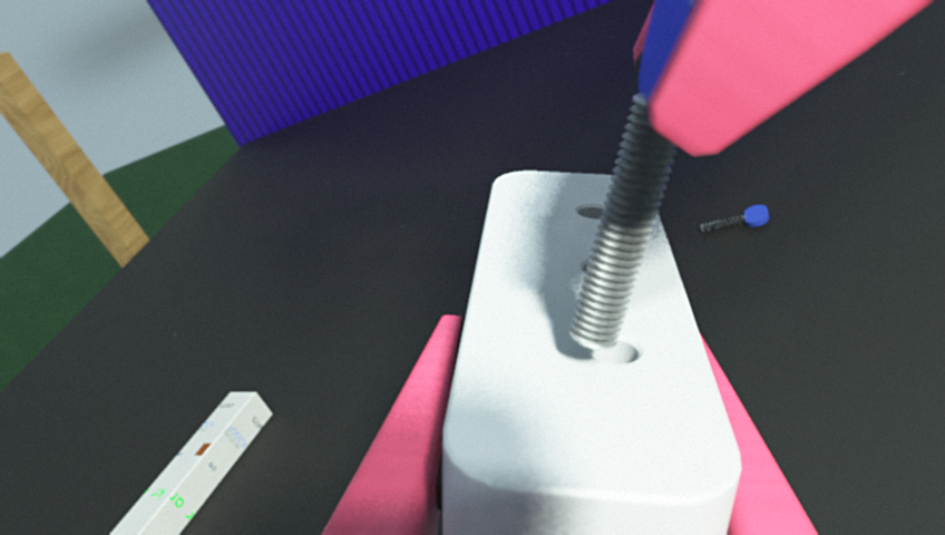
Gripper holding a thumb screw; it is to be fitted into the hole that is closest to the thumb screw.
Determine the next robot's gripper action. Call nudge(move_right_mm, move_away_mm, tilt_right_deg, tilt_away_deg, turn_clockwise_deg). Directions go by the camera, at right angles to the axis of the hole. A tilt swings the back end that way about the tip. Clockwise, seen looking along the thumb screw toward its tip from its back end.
nudge(2.2, 4.4, -9, -3, 0)
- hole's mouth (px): (614, 348)
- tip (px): (593, 337)
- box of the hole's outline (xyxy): [589, 335, 639, 362]
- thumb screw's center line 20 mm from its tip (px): (649, 143)
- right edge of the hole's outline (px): (639, 351)
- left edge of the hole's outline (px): (589, 345)
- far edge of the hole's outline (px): (615, 335)
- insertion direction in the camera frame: [-0.02, 0.89, 0.45]
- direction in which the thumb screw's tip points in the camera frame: [-0.18, 0.89, 0.43]
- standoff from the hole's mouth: 3.7 mm
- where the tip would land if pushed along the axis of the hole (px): (590, 368)
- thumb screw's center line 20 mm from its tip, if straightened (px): (614, 141)
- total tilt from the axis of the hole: 9°
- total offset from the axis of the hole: 5.0 mm
